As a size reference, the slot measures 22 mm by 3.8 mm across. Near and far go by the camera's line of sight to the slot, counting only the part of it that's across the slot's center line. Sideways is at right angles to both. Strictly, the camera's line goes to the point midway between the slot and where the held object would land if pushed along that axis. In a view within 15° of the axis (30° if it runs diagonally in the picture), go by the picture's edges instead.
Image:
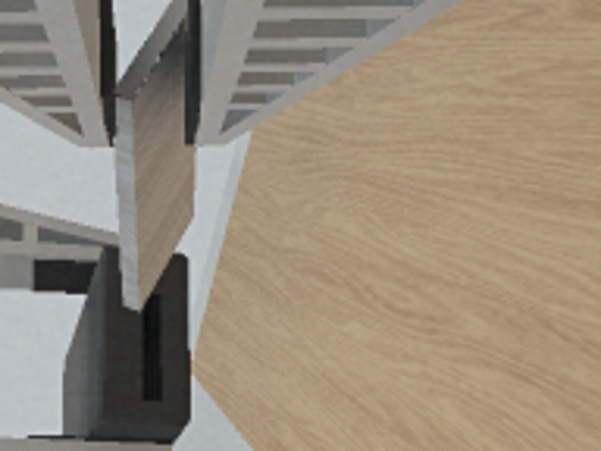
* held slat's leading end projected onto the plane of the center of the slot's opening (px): (133,318)
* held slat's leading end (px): (159,260)
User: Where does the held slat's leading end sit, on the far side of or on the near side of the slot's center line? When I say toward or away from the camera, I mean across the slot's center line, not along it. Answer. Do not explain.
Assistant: far side
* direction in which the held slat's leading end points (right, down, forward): [0.01, 0.43, 0.90]
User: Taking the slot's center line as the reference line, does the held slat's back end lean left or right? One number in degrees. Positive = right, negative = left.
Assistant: -13
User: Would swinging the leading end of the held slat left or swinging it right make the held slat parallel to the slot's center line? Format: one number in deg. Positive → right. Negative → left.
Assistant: -13
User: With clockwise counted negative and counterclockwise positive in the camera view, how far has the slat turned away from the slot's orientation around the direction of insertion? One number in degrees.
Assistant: -27°
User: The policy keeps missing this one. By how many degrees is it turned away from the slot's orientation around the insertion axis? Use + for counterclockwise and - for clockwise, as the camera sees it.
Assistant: -27°
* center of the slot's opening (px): (152,346)
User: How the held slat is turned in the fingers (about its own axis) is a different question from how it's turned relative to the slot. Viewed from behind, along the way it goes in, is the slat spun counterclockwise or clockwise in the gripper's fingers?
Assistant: clockwise
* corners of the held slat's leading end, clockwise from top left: (178,211), (193,217), (139,312), (123,305)
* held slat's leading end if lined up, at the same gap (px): (180,292)
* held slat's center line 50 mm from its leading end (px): (157,59)
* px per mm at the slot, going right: 5.2
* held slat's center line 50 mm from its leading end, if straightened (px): (232,97)
